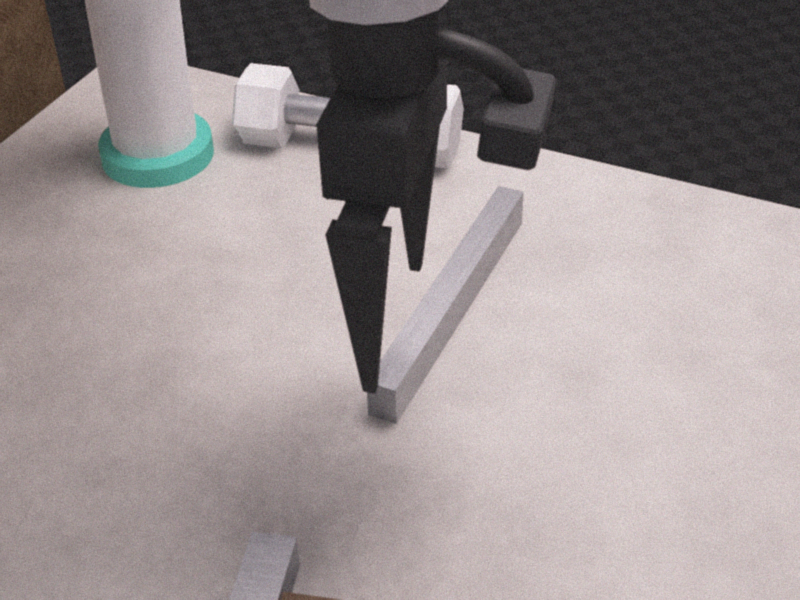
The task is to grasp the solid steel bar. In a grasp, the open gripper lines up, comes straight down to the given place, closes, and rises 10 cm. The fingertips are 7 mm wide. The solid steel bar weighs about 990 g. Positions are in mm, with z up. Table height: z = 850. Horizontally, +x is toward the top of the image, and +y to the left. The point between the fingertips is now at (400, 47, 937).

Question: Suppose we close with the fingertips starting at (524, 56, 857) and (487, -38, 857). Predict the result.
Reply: It's held firmly, and lifts cleanly.

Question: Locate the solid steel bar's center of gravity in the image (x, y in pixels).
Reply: (451, 294)
